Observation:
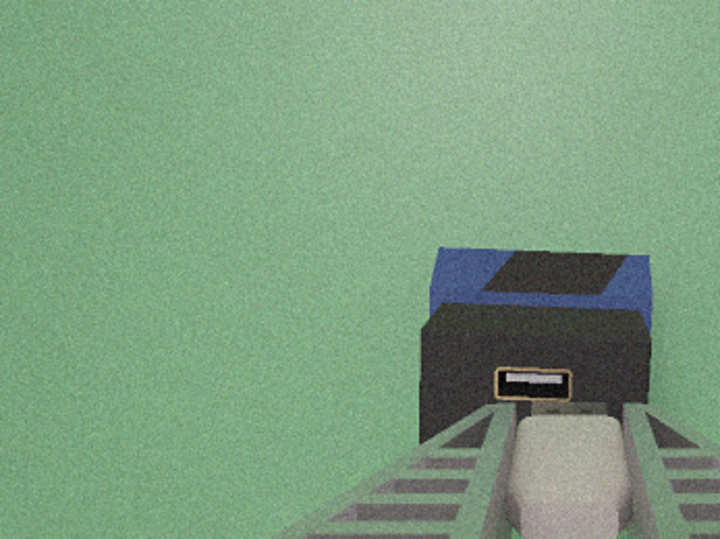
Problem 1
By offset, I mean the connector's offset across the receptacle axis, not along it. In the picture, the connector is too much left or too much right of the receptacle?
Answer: Too much right
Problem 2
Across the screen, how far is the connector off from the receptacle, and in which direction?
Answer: 6.2 mm to the right
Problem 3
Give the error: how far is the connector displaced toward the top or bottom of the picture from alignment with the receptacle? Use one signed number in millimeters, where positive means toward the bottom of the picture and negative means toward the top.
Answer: +2.6 mm
